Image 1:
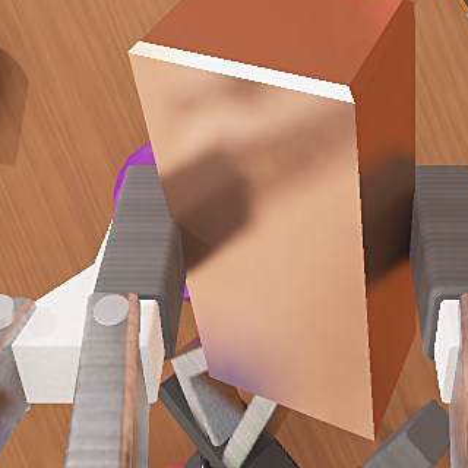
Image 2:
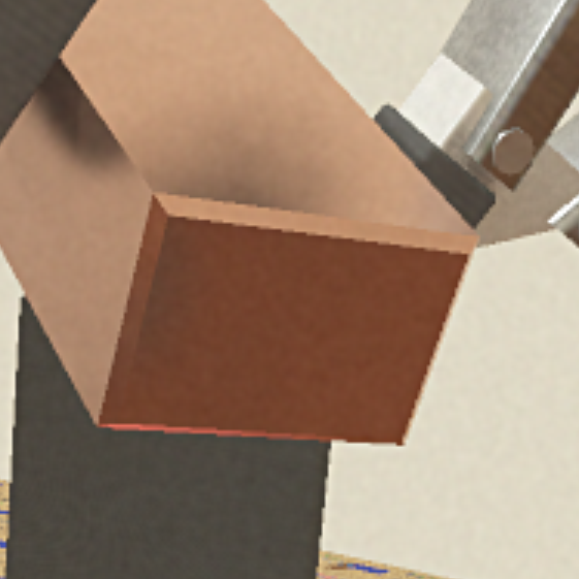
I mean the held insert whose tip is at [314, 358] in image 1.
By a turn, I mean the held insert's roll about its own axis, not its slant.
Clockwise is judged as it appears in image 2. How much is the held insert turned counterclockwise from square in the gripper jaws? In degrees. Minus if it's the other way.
25
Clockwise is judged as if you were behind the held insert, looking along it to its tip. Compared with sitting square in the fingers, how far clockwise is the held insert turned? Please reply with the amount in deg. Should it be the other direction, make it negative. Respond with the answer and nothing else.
25
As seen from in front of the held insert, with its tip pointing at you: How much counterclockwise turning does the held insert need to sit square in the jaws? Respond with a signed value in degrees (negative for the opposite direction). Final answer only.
-25
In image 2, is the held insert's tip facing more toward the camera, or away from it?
Toward
